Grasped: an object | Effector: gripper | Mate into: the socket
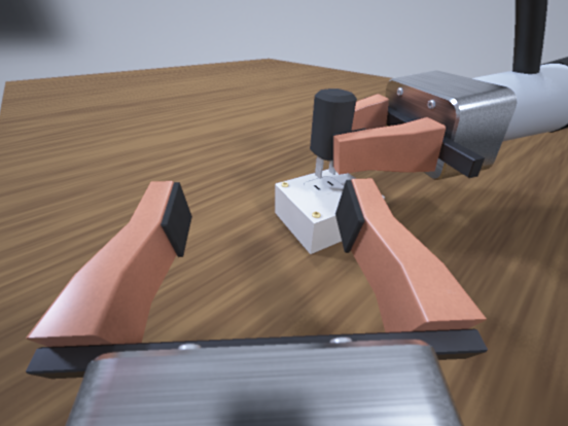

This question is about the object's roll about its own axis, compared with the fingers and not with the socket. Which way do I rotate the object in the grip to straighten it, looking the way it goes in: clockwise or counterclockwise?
clockwise

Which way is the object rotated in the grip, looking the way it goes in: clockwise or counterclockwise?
counterclockwise

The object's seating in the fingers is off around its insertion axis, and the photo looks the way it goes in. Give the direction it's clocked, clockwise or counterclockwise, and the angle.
counterclockwise, 19°
